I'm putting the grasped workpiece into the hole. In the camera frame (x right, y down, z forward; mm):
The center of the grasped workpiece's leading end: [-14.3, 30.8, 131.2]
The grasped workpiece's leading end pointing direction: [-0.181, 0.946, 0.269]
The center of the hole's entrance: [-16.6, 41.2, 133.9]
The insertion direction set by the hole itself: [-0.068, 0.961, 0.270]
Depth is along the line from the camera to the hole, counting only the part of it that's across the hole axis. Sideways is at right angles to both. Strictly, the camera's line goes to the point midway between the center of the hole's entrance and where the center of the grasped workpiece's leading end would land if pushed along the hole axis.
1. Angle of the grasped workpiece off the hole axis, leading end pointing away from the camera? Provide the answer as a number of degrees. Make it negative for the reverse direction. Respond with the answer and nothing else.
1
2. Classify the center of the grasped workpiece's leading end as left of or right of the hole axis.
right
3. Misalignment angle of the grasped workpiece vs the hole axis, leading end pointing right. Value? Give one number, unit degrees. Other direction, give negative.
-6
